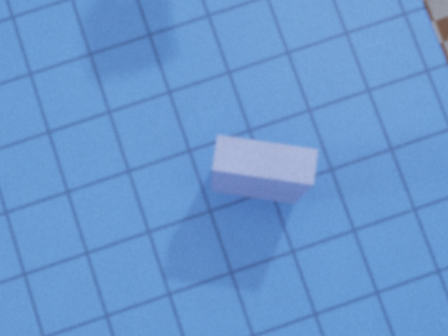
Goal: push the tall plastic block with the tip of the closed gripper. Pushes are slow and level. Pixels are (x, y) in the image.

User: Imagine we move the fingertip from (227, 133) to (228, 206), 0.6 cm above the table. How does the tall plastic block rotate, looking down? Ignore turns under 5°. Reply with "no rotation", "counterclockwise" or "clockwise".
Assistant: counterclockwise

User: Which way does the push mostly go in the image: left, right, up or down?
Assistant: down
